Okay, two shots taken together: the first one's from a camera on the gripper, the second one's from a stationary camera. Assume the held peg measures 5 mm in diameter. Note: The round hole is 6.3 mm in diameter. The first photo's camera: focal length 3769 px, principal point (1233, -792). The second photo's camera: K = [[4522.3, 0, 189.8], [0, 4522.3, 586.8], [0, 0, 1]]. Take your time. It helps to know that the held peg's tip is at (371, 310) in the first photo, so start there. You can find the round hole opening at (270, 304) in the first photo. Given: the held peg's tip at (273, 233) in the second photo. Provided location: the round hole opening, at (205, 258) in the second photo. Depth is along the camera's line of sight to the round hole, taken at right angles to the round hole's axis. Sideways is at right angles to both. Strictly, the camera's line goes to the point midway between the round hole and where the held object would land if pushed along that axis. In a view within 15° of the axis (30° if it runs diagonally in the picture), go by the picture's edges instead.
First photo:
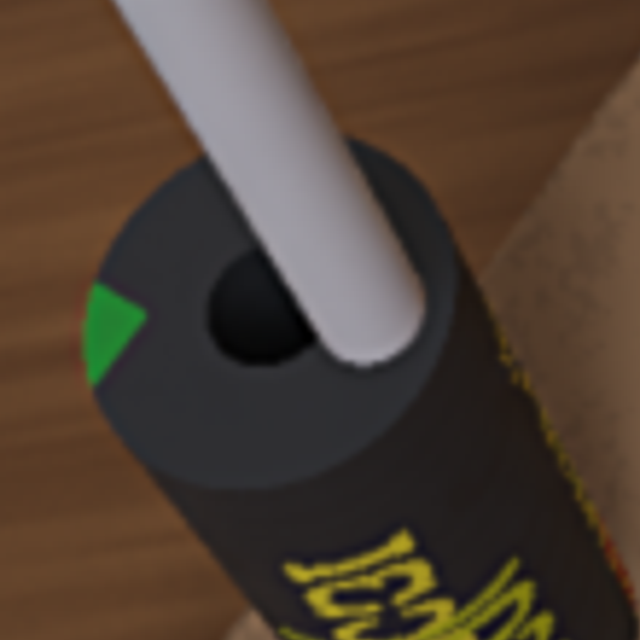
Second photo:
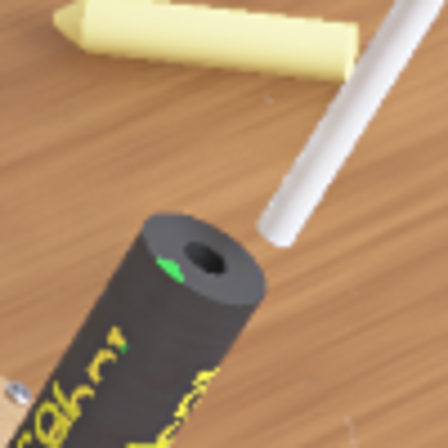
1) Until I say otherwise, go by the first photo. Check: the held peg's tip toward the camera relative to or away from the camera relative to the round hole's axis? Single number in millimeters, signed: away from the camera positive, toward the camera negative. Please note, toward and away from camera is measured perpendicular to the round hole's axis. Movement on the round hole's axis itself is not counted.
-6.2
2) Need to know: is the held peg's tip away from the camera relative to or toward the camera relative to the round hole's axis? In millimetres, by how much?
toward, 6.2 mm
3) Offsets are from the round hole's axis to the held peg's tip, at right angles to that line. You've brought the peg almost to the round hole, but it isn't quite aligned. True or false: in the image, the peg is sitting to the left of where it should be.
False
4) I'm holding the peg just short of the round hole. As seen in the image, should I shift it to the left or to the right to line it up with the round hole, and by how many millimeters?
To the left, 3.7 mm
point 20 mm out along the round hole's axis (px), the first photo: (162, 136)
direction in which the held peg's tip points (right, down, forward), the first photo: [0.04, 0.61, 0.79]
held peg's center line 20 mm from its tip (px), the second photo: (349, 113)
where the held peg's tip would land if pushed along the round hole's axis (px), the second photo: (251, 268)
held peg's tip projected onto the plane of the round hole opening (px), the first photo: (398, 357)
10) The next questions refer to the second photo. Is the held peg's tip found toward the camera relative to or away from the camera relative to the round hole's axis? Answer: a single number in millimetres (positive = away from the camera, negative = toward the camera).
4.4
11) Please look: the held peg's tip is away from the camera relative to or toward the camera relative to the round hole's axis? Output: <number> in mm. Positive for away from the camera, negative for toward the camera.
4.4
